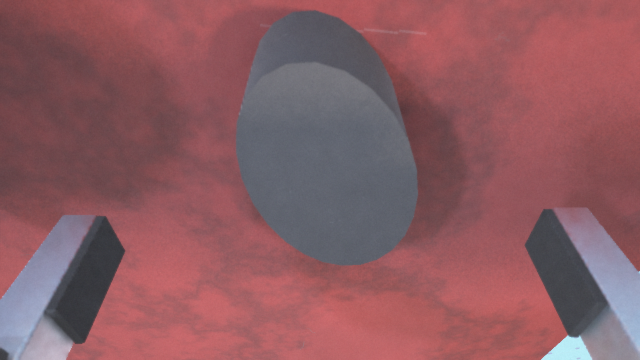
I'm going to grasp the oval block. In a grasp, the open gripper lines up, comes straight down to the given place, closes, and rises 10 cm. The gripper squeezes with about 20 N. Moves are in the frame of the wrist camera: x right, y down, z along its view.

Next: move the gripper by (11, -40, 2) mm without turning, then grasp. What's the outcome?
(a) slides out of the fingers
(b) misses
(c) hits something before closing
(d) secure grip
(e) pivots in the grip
d
